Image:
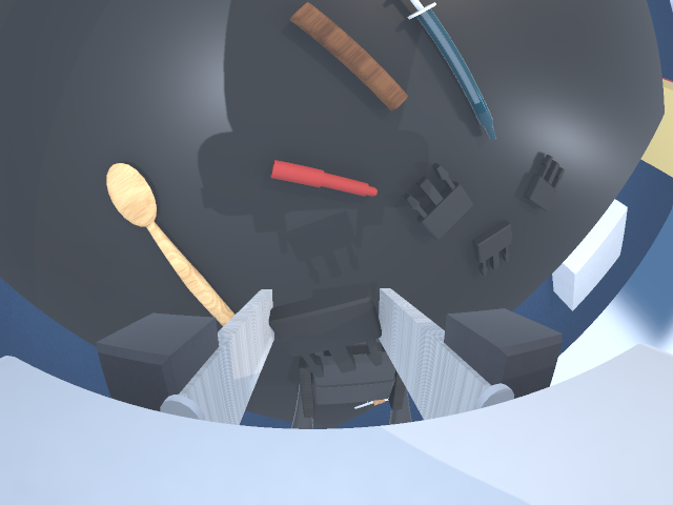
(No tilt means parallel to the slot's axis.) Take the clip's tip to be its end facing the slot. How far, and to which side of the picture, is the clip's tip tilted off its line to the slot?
16.7° to the right
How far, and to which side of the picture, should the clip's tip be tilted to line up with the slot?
16.7° to the left
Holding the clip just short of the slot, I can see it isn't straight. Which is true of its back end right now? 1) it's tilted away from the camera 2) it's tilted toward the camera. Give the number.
2
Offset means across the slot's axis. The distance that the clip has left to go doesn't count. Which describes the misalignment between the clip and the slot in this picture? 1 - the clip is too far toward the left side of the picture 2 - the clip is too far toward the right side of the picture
1
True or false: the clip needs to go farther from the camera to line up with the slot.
True
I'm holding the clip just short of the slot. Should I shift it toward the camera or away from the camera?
I should shift it away from the camera.
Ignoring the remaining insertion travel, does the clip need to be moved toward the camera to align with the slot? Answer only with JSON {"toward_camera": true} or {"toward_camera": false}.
{"toward_camera": false}
